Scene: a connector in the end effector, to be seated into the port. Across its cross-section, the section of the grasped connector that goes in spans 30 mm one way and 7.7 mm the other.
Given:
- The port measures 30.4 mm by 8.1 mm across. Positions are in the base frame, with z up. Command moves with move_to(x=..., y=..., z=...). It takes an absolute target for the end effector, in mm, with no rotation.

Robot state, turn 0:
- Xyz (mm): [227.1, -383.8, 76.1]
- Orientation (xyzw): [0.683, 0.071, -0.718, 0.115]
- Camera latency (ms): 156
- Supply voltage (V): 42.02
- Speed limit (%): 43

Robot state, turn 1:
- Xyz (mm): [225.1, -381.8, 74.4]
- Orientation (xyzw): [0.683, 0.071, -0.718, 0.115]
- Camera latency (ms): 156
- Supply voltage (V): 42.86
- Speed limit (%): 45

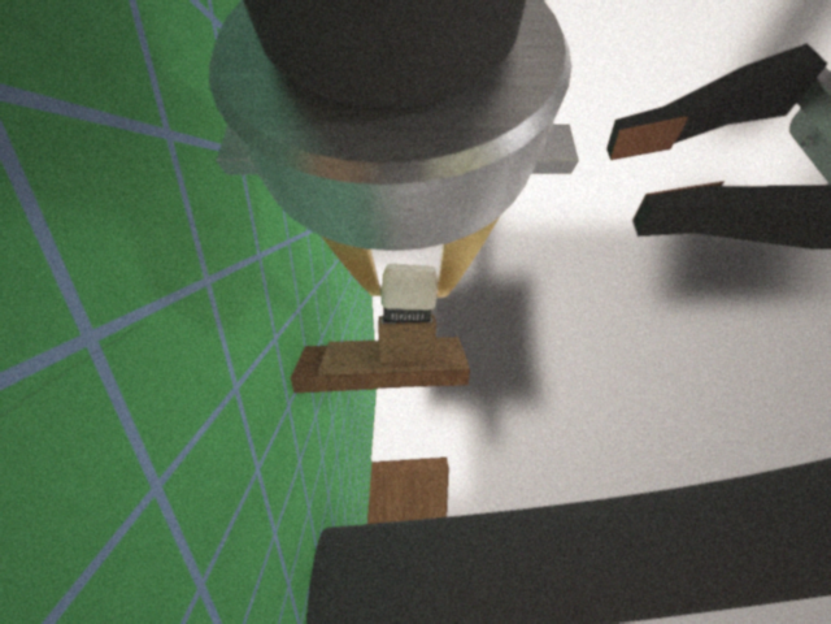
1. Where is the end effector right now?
[225.1, -381.8, 74.4]
